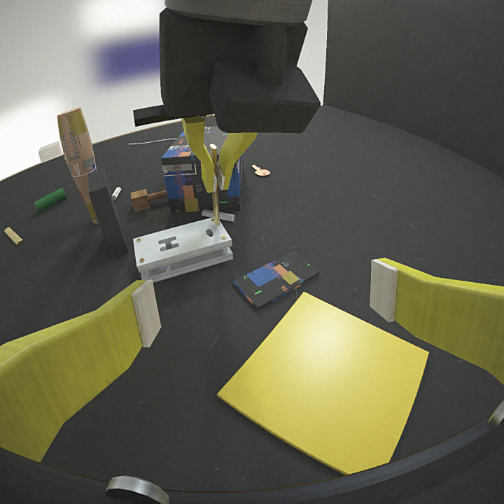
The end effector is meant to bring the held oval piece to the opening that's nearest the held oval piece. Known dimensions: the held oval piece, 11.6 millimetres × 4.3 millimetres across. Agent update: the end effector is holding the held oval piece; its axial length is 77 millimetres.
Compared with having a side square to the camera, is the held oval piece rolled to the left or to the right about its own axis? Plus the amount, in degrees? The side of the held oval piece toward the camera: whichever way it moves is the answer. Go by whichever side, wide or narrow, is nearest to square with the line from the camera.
Unclear from this view: somewhere between 11° left and 21° right. I'd look again from closer, or from another side.
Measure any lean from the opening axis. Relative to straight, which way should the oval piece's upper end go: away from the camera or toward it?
Its upper end should go away from the camera.
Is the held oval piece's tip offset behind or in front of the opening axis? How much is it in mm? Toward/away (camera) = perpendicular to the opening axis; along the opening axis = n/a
8.8 mm behind
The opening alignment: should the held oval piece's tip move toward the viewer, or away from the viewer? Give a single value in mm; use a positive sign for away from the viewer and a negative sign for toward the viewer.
-8.8
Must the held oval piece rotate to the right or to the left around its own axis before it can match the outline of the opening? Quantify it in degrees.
Unclear from this view: probably between 23° left and 9° right. I'd look again from closer, or from another side.
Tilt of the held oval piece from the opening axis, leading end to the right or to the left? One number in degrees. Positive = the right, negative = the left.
-2
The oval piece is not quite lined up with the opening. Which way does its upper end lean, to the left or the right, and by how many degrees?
To the right, 2°
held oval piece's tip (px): [216, 222]
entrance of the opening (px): [209, 232]
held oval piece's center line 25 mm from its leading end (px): [215, 200]
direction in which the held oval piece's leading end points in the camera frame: [-0.04, 0.72, 0.69]
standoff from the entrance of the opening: 4.1 mm
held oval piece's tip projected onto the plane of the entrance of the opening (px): [217, 226]
